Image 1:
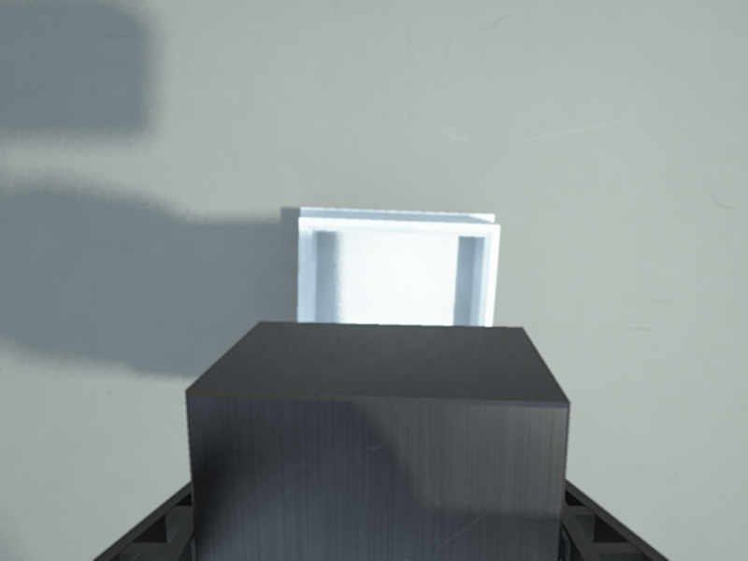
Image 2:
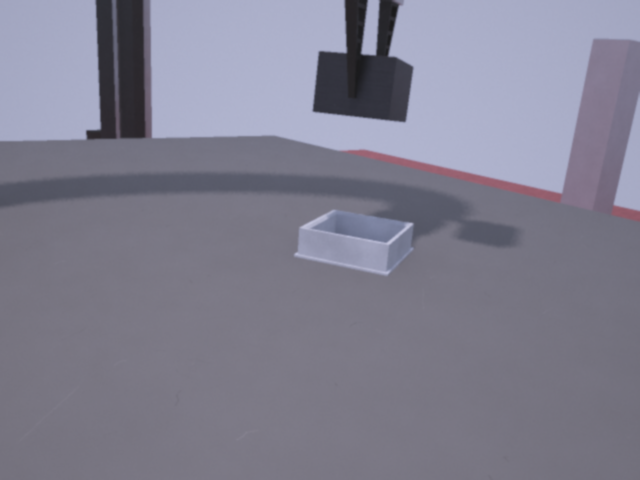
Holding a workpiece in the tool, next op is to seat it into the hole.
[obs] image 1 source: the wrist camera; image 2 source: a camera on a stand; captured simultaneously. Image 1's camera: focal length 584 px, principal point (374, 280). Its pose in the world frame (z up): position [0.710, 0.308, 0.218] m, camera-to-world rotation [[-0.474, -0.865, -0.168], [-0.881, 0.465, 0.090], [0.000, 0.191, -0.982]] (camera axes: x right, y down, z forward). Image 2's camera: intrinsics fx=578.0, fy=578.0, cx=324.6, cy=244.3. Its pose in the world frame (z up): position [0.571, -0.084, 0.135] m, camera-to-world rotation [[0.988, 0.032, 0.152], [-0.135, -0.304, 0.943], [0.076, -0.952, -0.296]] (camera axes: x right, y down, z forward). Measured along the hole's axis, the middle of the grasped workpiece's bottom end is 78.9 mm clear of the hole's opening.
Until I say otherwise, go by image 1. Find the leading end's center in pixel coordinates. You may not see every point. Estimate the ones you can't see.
(388, 445)
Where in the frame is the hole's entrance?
(395, 318)
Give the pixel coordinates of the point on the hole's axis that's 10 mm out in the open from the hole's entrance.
(396, 326)
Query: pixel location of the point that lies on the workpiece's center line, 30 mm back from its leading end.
(377, 528)
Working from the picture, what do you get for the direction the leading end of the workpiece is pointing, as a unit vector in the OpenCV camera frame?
[0.08, -0.18, 0.98]
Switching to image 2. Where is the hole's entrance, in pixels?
(358, 225)
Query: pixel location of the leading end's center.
(361, 117)
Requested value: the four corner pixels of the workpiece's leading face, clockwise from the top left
(313, 112), (338, 114), (404, 122), (387, 120)
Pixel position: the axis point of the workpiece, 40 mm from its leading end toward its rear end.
(368, 59)
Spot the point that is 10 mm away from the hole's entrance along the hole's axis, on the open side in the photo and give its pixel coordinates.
(360, 212)
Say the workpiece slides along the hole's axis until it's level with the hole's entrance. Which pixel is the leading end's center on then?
(351, 222)
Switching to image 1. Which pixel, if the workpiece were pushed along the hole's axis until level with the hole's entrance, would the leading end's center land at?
(382, 339)
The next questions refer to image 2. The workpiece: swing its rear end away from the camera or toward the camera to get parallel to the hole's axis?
toward
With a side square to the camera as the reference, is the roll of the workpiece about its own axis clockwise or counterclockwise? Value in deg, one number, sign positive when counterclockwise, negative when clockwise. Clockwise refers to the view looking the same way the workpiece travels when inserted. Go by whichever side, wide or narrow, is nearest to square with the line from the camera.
-17
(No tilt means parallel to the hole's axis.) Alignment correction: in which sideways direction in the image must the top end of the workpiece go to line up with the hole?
Left
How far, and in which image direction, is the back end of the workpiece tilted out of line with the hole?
2° to the right
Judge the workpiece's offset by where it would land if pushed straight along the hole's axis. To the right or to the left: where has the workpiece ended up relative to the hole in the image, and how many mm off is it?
To the left, 6.0 mm
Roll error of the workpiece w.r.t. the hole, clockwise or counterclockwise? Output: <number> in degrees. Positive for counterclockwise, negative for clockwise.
2
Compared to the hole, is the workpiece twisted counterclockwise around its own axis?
yes
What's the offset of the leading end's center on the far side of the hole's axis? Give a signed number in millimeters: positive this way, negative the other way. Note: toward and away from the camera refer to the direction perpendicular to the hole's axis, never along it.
6.1
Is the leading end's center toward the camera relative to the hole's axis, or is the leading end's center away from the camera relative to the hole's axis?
away
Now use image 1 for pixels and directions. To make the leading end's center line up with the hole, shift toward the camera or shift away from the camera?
toward
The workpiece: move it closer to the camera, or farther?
Closer
